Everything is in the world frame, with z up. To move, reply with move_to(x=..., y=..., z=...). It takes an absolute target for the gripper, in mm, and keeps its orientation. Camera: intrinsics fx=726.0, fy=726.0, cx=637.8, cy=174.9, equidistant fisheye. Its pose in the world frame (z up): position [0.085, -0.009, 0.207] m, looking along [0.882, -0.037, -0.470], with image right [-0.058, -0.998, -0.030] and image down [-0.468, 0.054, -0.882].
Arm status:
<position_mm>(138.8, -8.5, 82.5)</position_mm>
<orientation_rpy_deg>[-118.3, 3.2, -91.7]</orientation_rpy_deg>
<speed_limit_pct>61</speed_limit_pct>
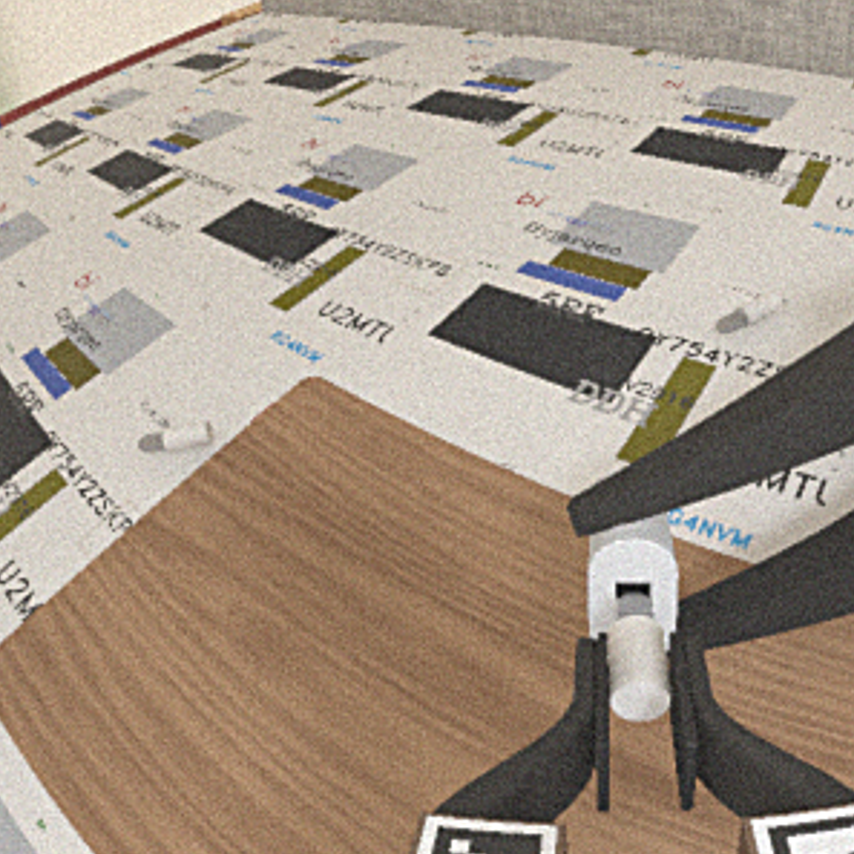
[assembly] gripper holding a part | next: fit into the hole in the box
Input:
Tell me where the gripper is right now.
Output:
(138.8, -8.5, 82.5)
